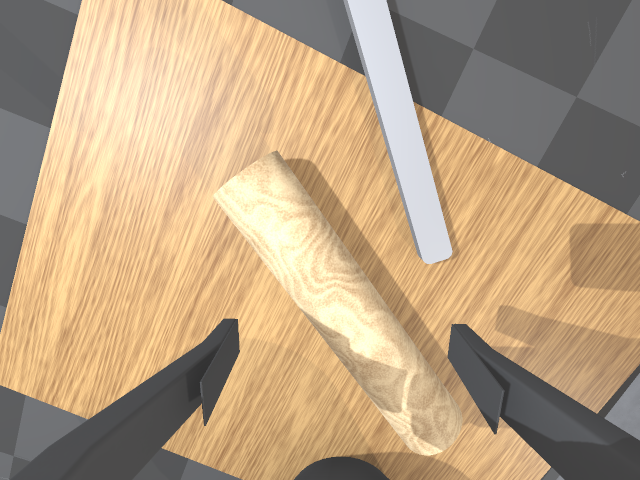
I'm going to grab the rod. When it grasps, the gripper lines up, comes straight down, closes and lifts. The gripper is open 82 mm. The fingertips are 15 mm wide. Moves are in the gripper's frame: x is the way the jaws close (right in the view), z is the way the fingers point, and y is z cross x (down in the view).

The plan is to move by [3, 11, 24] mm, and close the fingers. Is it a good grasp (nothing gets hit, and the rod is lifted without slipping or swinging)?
No

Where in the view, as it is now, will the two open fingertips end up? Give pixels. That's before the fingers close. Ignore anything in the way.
[259, 328] and [433, 332]

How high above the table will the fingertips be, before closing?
36 mm

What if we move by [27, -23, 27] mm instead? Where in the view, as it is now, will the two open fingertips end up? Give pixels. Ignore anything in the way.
[312, 259] and [493, 263]
